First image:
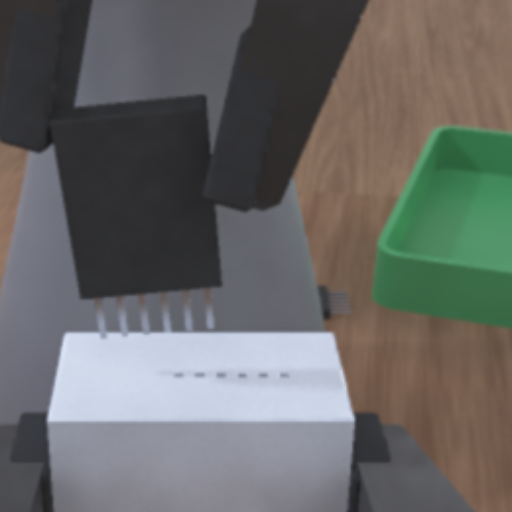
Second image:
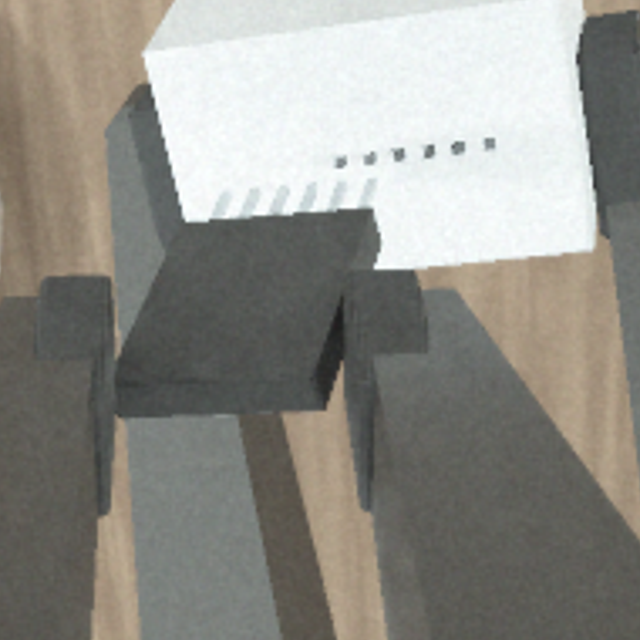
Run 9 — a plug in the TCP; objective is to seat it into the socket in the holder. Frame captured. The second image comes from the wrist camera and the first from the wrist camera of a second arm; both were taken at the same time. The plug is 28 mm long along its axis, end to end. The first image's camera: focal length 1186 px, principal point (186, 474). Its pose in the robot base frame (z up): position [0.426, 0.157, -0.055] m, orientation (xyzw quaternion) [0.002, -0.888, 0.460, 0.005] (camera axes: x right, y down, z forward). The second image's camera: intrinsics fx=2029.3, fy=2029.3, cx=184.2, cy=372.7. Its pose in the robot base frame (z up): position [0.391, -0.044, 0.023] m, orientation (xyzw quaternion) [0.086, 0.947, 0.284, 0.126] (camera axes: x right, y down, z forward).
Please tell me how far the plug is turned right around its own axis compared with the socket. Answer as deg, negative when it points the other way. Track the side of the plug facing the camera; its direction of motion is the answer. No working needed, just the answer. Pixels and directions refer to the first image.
1
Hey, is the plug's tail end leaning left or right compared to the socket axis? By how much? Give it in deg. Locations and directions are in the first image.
left, 5°
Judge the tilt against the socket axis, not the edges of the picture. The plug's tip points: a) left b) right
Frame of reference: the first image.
b
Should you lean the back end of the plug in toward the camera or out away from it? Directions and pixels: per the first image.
away
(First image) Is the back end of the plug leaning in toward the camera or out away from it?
toward
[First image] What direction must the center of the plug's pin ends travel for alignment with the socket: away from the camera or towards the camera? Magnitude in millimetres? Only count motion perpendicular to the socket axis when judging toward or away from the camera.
towards, 0.5 mm
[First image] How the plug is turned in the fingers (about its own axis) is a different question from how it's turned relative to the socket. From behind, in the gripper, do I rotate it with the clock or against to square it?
with
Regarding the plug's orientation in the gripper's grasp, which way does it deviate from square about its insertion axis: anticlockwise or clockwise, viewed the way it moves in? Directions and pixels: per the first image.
Anticlockwise
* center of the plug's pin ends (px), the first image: (157, 331)
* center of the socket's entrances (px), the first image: (231, 374)
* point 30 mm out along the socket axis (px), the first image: (237, 123)
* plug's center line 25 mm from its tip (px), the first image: (131, 130)
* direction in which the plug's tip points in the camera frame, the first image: [0.09, 0.77, 0.63]
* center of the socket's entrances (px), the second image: (413, 154)
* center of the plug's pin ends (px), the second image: (299, 187)
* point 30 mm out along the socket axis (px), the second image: (363, 331)
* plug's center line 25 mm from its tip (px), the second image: (221, 377)
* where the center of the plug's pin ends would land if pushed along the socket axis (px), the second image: (309, 160)
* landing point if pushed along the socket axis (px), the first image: (157, 372)
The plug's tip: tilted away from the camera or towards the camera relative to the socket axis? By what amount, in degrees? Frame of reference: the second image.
towards, 9°
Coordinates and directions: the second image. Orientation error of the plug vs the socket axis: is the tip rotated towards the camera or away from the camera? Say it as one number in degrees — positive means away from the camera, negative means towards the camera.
-9
